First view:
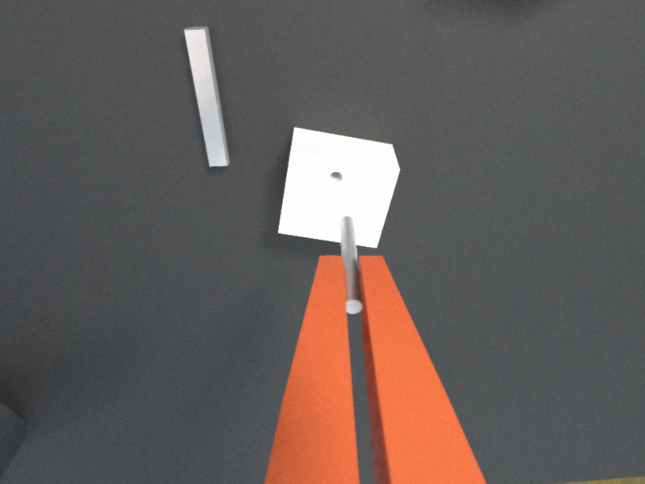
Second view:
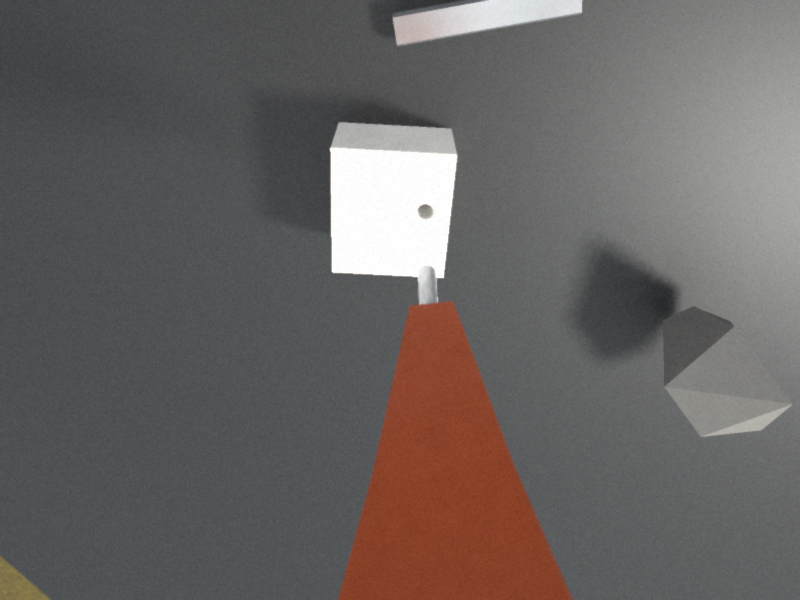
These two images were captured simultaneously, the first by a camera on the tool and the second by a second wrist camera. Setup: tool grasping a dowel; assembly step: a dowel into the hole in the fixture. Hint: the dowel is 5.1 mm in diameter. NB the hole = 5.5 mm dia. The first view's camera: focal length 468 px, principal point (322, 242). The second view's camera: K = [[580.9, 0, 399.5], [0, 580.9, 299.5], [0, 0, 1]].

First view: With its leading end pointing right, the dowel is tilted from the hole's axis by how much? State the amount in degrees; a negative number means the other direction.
0
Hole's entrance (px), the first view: (335, 178)
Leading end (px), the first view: (346, 221)
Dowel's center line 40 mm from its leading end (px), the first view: (352, 295)
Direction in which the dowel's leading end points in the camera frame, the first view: [0.00, -0.56, 0.83]
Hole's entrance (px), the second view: (424, 212)
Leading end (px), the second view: (426, 272)
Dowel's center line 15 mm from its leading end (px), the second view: (428, 301)
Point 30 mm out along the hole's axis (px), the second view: (428, 256)
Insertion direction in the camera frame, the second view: [0.01, -0.55, 0.83]
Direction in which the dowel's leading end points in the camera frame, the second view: [0.01, -0.55, 0.83]
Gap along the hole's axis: 33.6 mm
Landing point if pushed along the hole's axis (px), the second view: (423, 221)
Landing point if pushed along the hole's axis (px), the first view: (343, 179)
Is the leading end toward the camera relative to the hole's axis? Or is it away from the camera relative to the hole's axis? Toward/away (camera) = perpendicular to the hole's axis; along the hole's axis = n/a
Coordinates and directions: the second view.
Away
